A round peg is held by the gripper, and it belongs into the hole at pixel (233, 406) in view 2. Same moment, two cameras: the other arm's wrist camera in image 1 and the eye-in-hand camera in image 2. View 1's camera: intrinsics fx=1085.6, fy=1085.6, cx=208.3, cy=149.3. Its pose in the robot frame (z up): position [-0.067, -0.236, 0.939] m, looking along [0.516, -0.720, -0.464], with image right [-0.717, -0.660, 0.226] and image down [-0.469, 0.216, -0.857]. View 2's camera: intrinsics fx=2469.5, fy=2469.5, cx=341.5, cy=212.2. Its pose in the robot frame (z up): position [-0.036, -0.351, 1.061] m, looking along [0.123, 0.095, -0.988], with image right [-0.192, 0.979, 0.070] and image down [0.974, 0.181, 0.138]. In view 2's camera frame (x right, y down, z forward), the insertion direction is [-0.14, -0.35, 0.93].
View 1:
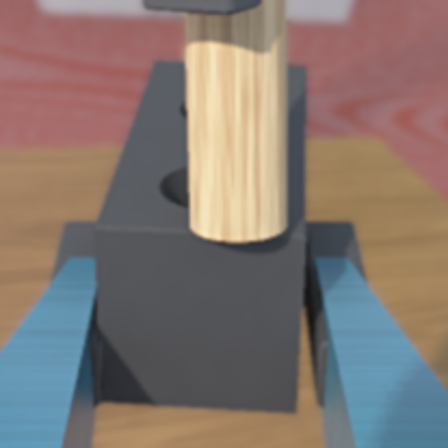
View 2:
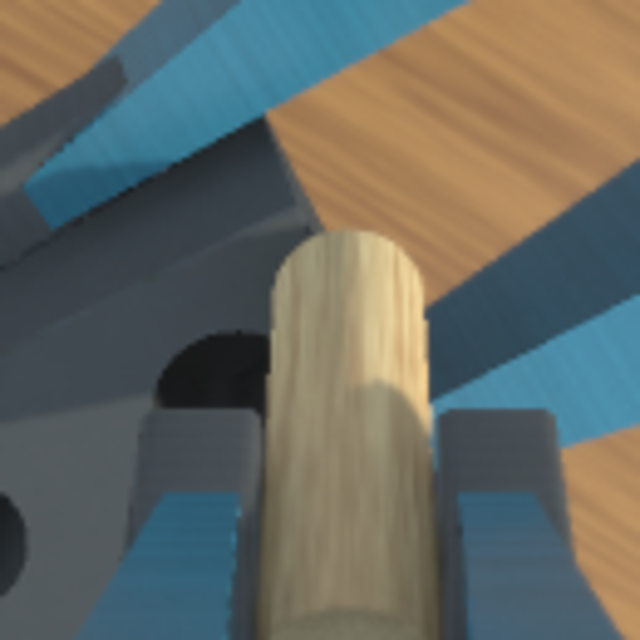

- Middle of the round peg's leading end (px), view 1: (238, 224)
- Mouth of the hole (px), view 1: (208, 186)
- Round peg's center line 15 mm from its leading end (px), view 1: (237, 103)
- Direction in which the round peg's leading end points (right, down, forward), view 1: [0.02, 0.96, 0.26]
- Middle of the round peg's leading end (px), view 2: (348, 295)
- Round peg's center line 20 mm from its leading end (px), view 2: (348, 431)
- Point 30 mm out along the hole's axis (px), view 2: (278, 590)
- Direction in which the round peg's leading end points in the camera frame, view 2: [0.00, -0.45, 0.89]
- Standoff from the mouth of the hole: 1.4 mm
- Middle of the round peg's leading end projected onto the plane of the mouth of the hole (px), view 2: (345, 289)
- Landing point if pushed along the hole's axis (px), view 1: (238, 234)
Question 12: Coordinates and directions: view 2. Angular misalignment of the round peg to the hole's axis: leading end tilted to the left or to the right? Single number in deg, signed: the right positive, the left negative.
10
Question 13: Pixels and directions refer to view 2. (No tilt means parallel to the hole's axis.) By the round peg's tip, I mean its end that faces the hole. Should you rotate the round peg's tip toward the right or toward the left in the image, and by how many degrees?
Toward the left, 10°
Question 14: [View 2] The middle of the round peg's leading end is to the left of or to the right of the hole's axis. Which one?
Right
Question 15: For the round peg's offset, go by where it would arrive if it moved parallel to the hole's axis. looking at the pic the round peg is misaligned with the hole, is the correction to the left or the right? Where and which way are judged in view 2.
to the left
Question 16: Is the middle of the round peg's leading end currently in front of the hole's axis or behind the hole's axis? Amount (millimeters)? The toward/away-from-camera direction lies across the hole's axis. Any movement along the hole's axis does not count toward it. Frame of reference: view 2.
6.7 mm in front
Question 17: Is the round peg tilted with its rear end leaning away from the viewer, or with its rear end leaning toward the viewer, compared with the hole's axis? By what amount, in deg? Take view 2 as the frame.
4° away
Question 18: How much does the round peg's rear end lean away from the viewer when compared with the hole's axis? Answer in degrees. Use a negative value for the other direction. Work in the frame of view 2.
4
